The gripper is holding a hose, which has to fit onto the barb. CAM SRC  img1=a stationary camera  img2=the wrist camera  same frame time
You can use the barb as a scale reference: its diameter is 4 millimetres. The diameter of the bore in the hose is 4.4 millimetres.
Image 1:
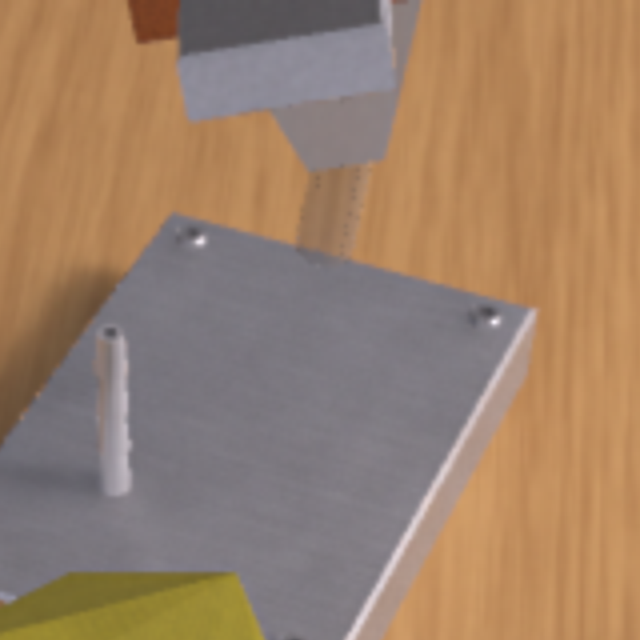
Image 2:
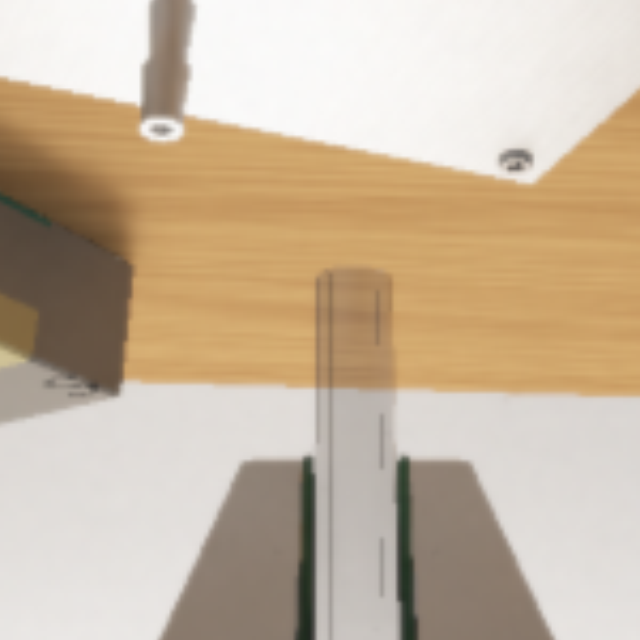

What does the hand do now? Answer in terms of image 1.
Swing the hose's rear end 6.9° left, pivoting on its leading end. Shift the hose 25.1 mm left and 14.6 mm to the near side. Then slide it straight on.
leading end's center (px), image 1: (323,250)
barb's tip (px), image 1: (110,332)
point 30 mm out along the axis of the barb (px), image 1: (104,103)
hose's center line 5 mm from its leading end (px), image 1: (330,214)
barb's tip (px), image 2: (161,129)
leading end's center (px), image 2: (353,276)
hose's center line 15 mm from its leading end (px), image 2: (355,450)
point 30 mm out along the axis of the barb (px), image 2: (121,549)
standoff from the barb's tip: 1.0 mm
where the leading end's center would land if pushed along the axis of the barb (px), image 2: (353,266)
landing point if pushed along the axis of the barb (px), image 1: (322,257)
